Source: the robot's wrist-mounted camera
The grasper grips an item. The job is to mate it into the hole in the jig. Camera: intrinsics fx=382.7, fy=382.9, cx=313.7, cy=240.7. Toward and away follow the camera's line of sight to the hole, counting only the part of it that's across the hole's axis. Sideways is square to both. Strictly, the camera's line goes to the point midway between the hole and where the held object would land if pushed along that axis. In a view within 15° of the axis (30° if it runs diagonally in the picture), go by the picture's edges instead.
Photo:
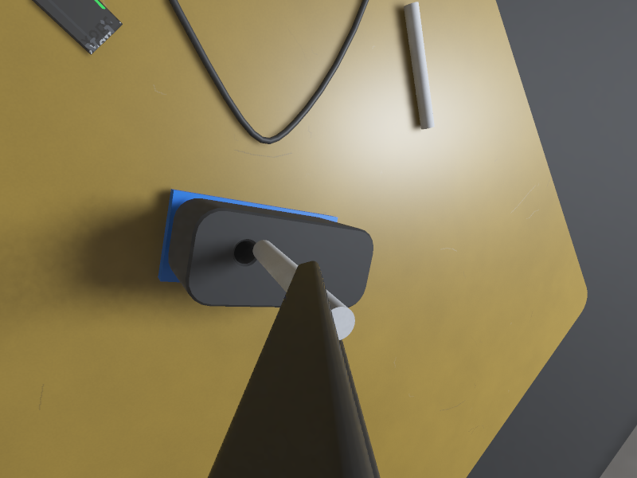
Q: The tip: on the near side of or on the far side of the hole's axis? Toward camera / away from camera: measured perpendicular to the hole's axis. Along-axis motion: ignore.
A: far side
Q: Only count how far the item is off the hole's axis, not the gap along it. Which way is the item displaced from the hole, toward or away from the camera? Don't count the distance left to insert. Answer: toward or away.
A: away
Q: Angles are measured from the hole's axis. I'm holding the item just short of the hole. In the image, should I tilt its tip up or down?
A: Down
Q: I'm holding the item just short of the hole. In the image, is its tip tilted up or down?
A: Up
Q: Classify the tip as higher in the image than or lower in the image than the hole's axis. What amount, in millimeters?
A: higher, 3.8 mm
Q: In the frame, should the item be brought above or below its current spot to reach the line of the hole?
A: Below
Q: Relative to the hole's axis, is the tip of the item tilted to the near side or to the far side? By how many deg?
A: far side, 6.1 degrees
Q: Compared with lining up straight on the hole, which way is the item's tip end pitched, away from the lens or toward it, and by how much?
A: Away from the lens, 6.1°
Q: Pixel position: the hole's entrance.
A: (246, 252)
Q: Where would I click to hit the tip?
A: (263, 250)
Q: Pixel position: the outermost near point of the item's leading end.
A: (254, 244)
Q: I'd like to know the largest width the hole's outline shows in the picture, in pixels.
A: 24 px
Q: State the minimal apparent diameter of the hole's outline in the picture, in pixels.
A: 22 px
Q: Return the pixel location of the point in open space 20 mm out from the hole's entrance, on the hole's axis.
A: (268, 266)
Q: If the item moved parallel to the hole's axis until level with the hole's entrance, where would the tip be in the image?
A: (258, 247)
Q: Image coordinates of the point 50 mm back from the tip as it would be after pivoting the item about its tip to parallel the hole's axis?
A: (342, 294)
